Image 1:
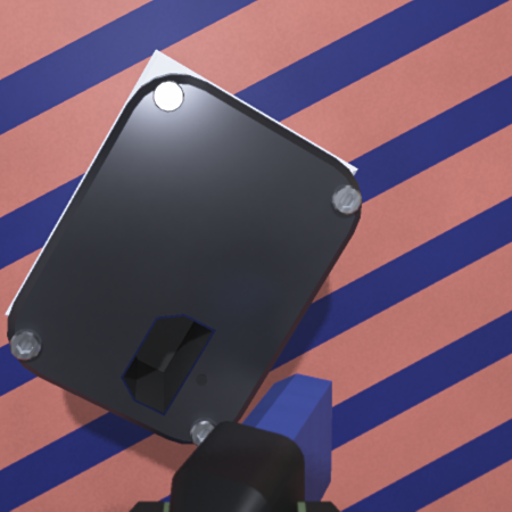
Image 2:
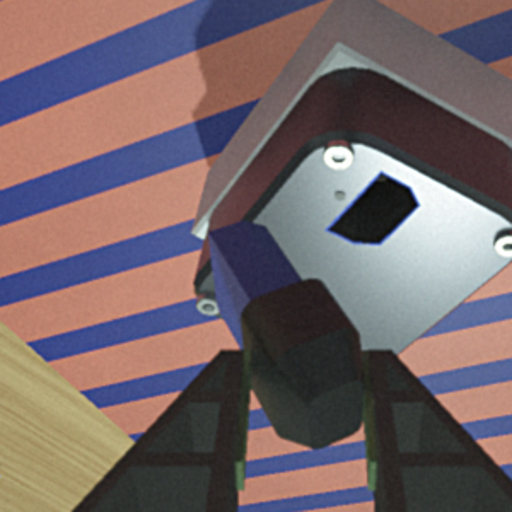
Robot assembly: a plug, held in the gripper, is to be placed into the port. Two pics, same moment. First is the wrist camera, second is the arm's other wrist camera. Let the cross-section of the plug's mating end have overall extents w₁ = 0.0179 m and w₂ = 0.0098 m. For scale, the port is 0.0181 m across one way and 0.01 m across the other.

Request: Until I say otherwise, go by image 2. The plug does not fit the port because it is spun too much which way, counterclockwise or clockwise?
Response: counterclockwise
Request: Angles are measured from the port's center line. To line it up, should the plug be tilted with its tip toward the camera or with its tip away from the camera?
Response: Tilt it 9° with its tip toward the camera.
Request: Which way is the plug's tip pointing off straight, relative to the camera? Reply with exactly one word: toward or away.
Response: away
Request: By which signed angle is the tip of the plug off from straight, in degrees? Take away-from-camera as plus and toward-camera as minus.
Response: +9°
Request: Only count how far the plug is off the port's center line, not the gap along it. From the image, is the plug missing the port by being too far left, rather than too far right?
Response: Yes
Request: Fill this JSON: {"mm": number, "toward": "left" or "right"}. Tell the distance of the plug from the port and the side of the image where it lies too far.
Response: {"mm": 22.4, "toward": "left"}
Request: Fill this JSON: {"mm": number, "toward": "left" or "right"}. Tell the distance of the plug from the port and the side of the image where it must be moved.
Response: {"mm": 22.4, "toward": "right"}
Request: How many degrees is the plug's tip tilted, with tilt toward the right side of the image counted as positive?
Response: -31°
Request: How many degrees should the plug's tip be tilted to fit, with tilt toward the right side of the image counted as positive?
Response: 31°
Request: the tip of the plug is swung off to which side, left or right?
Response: left
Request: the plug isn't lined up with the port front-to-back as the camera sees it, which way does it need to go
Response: back, away from the camera
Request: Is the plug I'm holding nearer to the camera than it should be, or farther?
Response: It's nearer than it should be.
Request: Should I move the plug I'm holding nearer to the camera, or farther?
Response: I should move it farther.
